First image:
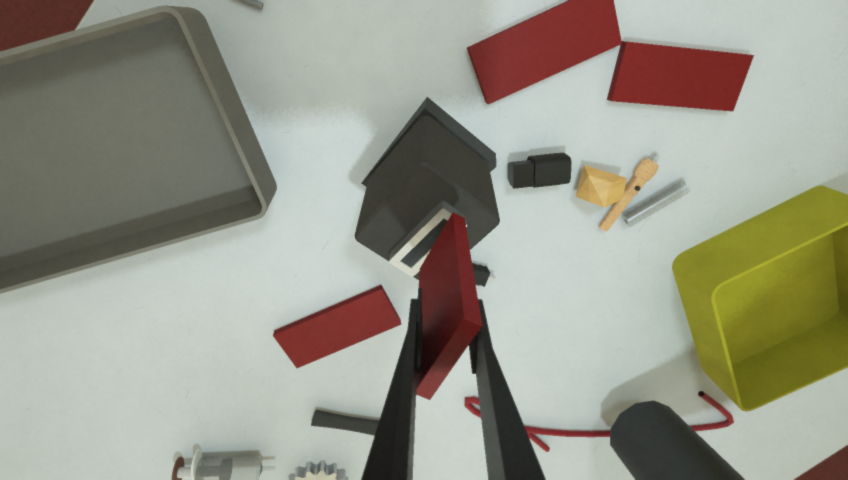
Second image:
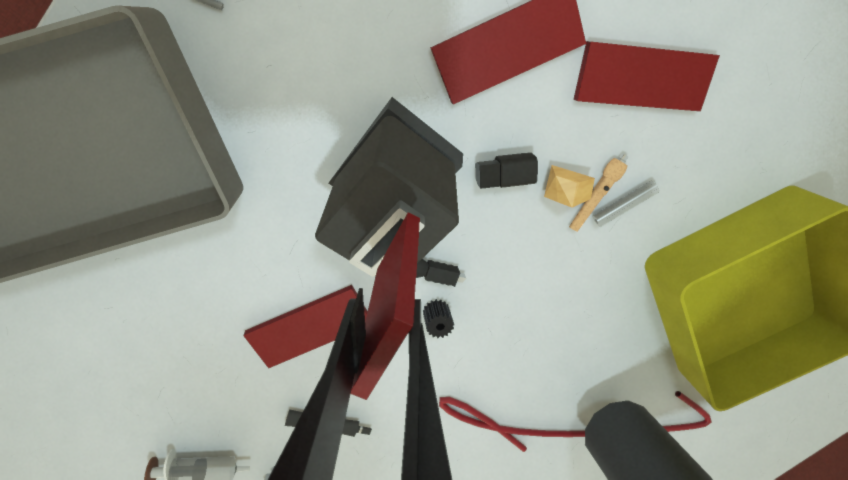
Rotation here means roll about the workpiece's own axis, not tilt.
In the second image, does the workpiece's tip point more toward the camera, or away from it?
Away

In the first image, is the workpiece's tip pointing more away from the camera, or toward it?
Away

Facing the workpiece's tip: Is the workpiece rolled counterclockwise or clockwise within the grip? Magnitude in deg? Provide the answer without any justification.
Counterclockwise, 28°
